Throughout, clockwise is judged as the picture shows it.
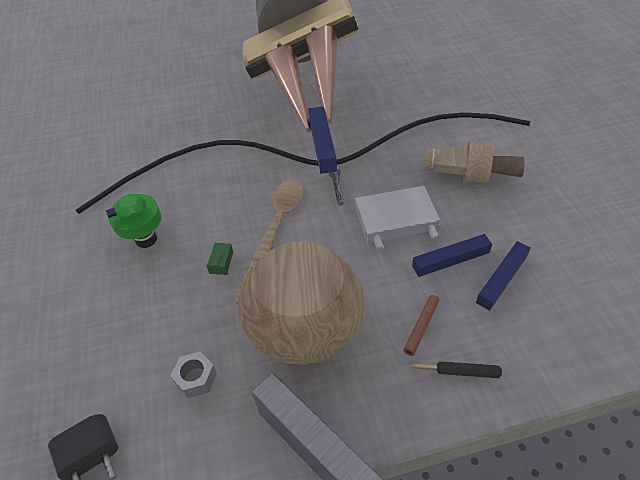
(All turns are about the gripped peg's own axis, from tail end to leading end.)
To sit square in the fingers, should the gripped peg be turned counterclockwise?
Yes
